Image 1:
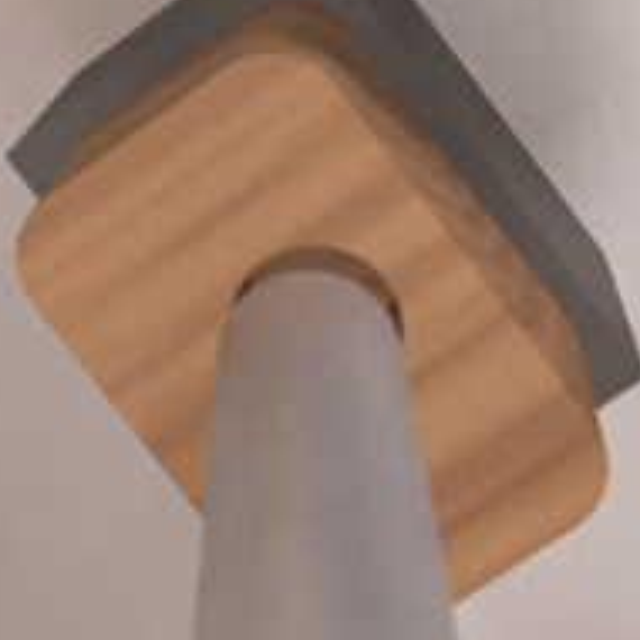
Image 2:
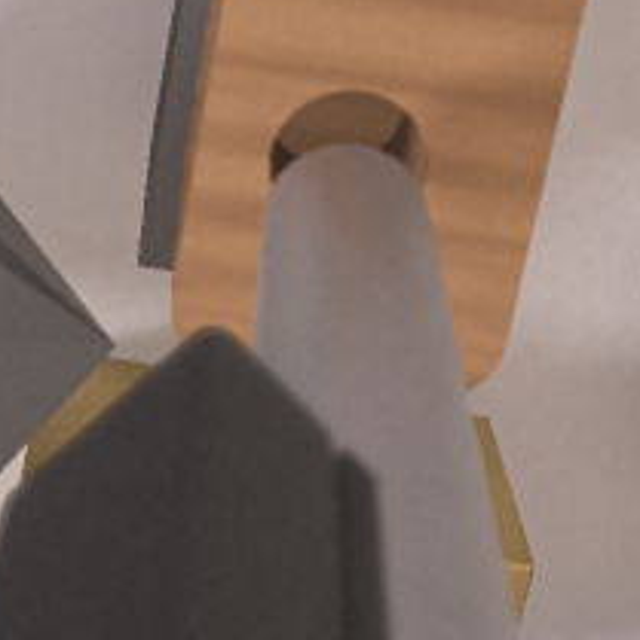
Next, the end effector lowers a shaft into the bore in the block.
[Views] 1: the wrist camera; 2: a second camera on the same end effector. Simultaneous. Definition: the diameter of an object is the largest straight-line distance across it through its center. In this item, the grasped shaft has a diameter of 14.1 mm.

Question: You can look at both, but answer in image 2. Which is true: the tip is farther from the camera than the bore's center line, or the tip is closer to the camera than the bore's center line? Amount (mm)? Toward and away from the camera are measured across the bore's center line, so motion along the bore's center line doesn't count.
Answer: farther, 0.9 mm
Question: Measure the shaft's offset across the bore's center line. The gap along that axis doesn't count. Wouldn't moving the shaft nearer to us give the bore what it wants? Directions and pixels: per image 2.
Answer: Yes
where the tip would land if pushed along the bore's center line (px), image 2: [337, 177]
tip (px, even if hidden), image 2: [345, 219]
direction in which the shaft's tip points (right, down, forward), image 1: [0.00, -0.18, 0.98]
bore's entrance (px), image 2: [348, 165]
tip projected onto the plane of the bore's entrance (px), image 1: [314, 311]
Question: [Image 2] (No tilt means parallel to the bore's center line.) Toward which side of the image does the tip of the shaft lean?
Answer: Right
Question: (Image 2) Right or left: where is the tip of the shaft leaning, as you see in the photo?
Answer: right
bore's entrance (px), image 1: [315, 329]
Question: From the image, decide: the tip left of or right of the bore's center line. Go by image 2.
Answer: left
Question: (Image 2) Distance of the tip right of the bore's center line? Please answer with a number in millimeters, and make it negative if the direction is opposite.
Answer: -1.2
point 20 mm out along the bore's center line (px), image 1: [301, 433]
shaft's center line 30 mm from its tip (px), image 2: [357, 390]
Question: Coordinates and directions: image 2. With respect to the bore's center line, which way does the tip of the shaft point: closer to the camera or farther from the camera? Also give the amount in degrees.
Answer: farther, 4°
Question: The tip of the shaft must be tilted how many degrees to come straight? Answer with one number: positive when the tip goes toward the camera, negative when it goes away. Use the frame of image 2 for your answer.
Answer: +4°
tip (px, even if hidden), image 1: [308, 354]
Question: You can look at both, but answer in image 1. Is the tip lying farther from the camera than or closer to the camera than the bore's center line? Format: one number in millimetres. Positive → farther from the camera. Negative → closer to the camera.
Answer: -1.5
